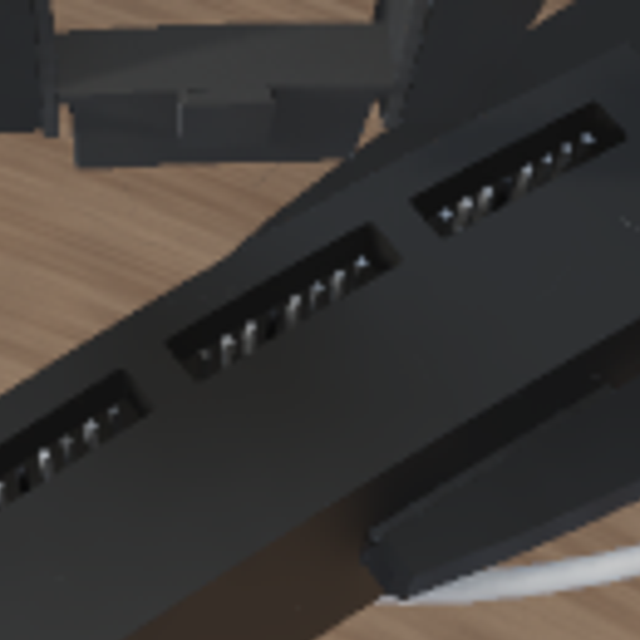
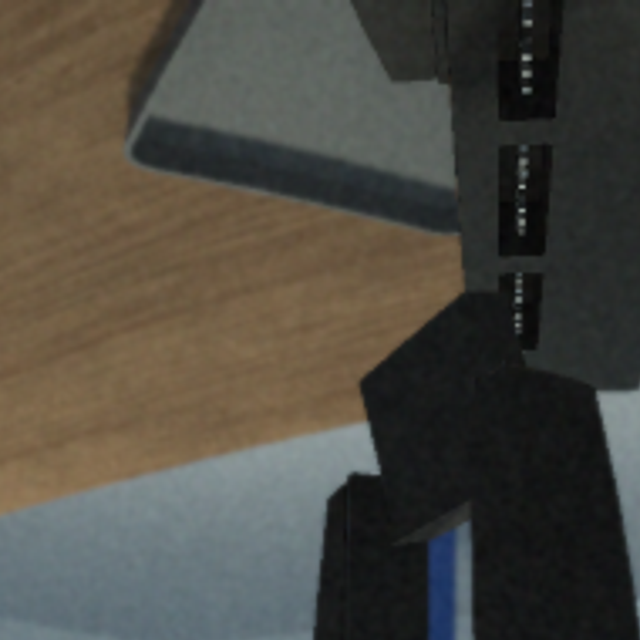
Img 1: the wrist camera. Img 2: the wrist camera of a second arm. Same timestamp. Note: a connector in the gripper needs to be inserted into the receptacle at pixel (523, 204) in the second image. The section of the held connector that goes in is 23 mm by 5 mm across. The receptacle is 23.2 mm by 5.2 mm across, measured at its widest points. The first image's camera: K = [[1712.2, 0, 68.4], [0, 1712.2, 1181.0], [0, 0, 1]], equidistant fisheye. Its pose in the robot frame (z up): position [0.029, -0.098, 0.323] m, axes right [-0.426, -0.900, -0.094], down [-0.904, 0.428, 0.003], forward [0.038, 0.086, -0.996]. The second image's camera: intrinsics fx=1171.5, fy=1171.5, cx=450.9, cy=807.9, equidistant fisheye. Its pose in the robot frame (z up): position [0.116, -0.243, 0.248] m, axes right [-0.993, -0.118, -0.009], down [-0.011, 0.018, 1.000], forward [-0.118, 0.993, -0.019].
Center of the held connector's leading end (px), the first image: (212, 138)
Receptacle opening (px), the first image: (285, 299)
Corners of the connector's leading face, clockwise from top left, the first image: (71, 118), (347, 108), (353, 162), (75, 172)
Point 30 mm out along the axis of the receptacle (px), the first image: (311, 128)
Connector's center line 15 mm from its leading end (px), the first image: (222, 72)
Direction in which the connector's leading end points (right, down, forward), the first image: [0.03, -0.25, 0.97]
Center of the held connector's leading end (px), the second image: (426, 337)
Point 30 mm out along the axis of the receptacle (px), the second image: (547, 473)
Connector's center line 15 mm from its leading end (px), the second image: (461, 477)
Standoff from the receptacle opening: 14.6 mm
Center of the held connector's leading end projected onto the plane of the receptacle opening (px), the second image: (419, 214)
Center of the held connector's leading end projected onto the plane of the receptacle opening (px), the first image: (209, 218)
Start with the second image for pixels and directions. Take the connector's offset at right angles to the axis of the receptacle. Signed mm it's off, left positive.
10.8 mm
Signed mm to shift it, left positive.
-10.8 mm
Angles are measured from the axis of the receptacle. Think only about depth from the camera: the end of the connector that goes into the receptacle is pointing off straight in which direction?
Toward the camera
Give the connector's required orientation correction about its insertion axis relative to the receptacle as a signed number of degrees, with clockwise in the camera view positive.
-31°
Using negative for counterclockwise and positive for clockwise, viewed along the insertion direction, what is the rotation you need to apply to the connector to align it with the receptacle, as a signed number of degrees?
-31°
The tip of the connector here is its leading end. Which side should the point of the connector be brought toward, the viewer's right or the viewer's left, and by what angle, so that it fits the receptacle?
The viewer's right, 10°
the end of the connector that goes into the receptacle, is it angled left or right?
left
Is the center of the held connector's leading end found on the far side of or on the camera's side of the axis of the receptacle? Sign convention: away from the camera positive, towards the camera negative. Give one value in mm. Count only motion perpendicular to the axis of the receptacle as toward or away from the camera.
+0.5
